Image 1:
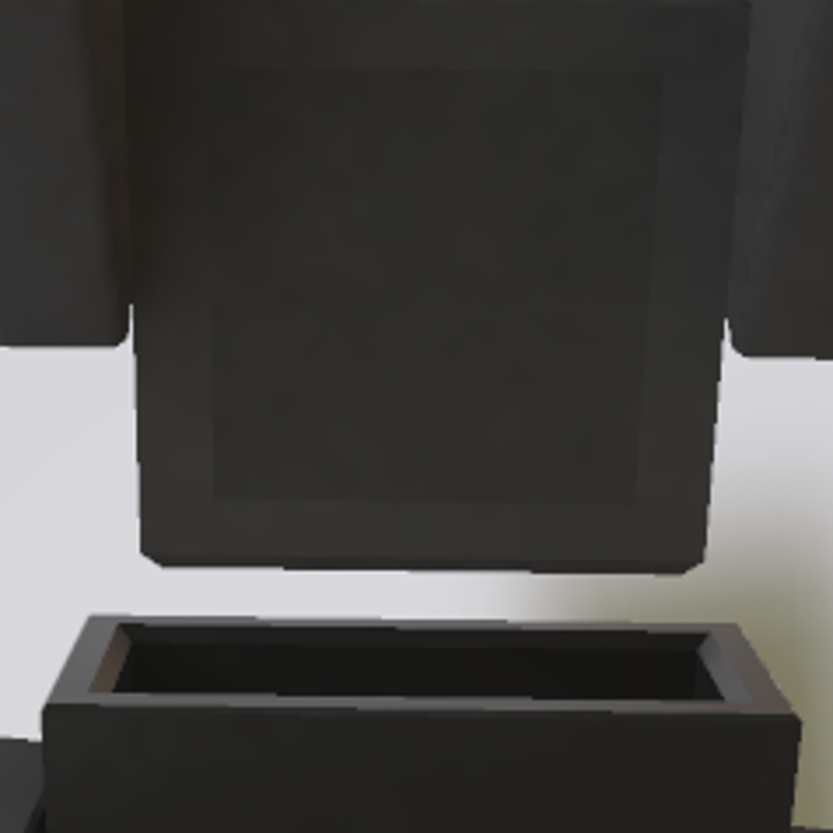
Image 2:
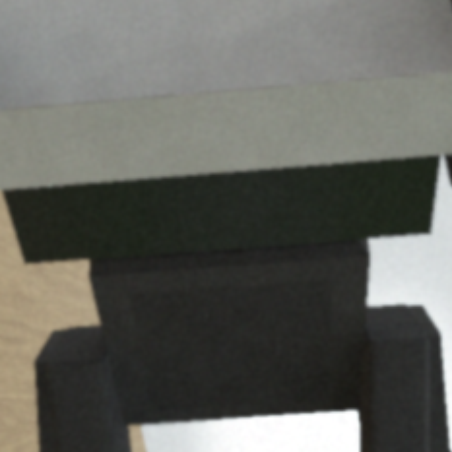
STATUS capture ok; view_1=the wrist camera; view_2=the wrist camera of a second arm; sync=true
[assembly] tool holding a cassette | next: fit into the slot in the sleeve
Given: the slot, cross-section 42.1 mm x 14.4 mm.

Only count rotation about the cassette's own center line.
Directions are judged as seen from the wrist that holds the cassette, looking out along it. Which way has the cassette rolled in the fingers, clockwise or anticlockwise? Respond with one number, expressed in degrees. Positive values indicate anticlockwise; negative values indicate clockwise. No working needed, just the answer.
0
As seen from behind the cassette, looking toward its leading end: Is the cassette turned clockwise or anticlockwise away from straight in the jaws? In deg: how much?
0°
